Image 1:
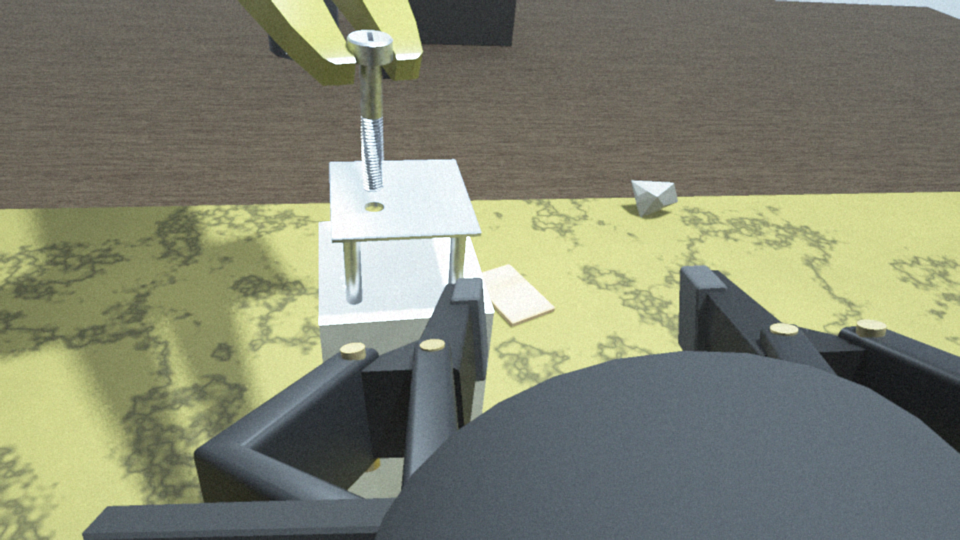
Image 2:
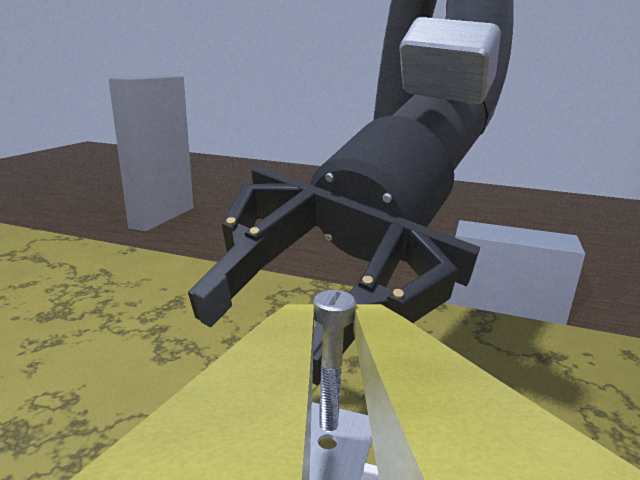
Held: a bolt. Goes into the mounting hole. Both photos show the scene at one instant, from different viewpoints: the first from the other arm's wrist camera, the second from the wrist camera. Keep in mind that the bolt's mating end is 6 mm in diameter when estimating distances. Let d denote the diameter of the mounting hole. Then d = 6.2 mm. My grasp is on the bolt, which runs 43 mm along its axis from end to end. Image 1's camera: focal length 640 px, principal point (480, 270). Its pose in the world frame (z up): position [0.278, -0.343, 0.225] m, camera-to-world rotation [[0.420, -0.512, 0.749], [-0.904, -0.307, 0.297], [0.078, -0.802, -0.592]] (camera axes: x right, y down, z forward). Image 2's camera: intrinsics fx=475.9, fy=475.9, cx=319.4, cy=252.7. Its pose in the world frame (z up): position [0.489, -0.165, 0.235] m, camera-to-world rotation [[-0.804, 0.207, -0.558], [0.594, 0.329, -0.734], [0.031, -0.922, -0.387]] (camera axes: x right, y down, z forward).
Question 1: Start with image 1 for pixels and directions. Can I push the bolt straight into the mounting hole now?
Yes. It's lined up and straight, so guide it straight in.
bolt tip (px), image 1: (373, 188)
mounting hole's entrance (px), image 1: (374, 207)
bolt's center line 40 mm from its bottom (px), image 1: (370, 50)
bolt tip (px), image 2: (328, 425)
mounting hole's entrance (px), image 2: (327, 441)
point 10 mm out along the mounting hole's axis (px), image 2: (328, 416)
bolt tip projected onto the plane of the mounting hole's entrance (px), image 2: (327, 441)
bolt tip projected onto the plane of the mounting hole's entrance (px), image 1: (374, 206)
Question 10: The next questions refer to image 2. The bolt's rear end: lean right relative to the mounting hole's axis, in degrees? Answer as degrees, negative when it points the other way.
0
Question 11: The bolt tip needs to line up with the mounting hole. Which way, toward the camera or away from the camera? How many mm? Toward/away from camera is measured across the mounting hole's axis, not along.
0.0 mm
